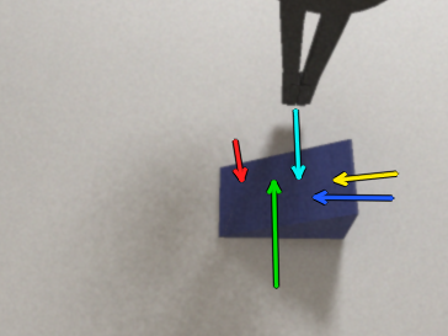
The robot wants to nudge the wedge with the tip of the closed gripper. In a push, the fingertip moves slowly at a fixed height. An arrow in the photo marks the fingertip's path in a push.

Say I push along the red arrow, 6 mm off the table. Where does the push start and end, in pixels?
From (235, 141) to (241, 179)

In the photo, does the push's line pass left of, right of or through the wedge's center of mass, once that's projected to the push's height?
Left of it

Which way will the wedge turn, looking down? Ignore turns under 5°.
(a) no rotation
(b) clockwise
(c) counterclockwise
c
